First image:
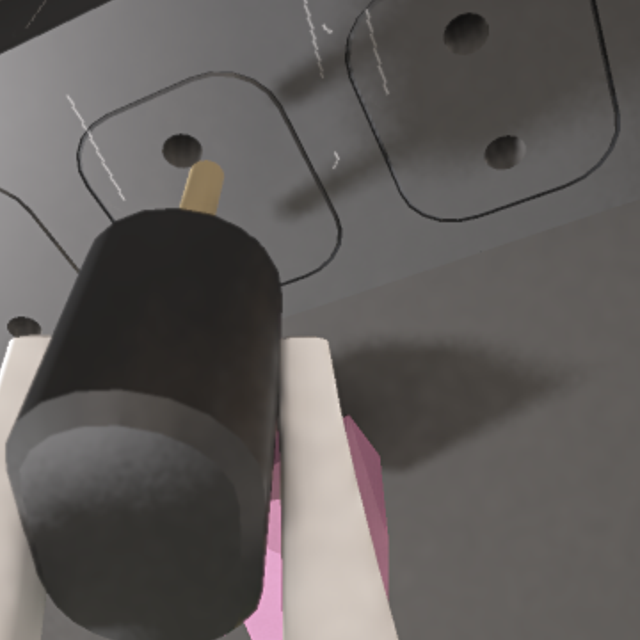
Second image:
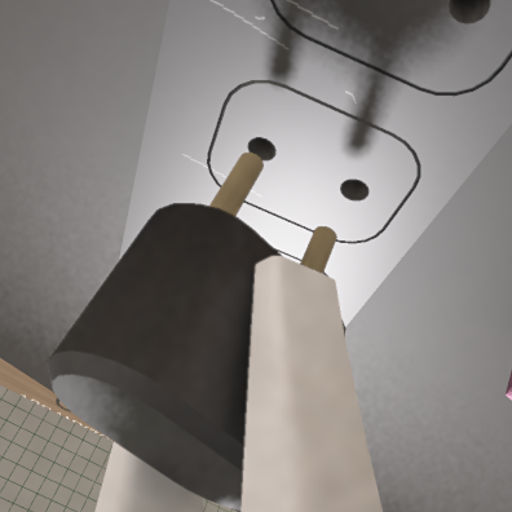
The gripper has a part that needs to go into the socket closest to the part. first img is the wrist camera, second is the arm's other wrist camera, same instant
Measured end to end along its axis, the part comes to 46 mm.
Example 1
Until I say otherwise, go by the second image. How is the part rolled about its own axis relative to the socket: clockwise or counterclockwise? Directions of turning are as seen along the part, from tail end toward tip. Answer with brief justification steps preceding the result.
Across its tip, its midline runs from [244, 152] to [333, 240]
Matched to the socket, that would run from [231, 168] to [349, 227]
So it's rolled about 25° clockwise
Final answer: clockwise
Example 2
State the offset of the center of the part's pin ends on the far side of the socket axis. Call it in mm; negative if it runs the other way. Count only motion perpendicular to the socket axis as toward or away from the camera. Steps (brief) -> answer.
The second image: tip at [290, 197], socket at [308, 169]
The first image: tip at [209, 234], socket at [214, 202]
Let g be the gap along the axis, d the offset away from the second image's camera, and s the offset to the right in the second image
s ≈ -1.3 mm
In the second image it looks 5.6 mm out along the axis: 0.66 g + 0.75 d + 0.01 s = 5.6
In the first image it looks -0.3 mm across the axis (right is positive): -0.81 d + 0.58 s = -0.3
Solving: g = 9.1 mm, d = -0.6 mm
Final answer: -0.6
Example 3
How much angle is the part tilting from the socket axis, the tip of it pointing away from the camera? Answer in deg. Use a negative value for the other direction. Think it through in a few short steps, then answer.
If it were straight, the part would be seen about 44° from end-on
It's seen about 48° from end-on
Its tail end leans 48 - 44 = 4° away from the camera, so its tip points towards the camera
Final answer: -4
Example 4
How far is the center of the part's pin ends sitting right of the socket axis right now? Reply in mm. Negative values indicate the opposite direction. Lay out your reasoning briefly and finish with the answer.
Tip at [290, 197], socket at [308, 169]
Gap along the axis ≈ 9.3 mm
Pushed straight in, it lands at [302, 165]
Its miss has a component of 7.0 px left
Scale that way ≈ 5.36 px/mm
Offset = 7.0 / 5.36 = 1.3 mm
Final answer: -1.3
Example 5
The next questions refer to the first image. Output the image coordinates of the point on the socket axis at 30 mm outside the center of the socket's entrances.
[203, 358]
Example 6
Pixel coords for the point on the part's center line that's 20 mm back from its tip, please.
[185, 338]
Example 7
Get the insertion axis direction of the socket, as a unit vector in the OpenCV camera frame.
[0.01, -0.62, 0.79]
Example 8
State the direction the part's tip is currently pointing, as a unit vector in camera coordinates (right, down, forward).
[0.09, -0.58, 0.81]
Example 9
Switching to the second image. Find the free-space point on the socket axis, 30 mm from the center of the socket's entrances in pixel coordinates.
[264, 294]
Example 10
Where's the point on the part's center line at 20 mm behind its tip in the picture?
[247, 284]
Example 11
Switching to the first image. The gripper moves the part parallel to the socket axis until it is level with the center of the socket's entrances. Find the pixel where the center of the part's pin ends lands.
[212, 194]
